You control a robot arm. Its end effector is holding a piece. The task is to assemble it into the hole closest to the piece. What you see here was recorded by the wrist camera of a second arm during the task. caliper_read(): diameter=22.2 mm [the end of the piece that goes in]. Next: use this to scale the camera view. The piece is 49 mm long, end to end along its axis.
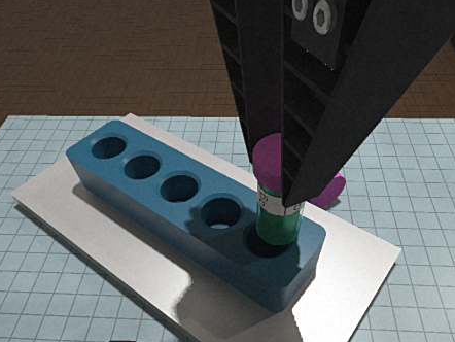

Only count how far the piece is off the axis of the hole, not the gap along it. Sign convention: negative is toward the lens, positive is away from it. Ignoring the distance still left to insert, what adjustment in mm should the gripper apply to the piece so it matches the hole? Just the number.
-4

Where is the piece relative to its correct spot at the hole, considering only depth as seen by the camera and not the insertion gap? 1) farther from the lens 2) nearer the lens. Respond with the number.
1

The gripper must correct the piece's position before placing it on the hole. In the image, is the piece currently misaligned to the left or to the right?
To the right

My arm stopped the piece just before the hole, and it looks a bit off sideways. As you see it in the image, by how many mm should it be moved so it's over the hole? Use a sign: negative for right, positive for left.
+5 mm
